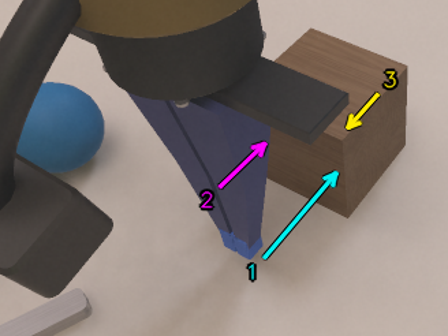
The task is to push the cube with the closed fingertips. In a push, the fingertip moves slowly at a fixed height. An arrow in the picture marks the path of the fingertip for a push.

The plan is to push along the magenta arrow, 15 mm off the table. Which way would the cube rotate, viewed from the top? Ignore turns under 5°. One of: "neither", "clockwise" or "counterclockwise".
clockwise
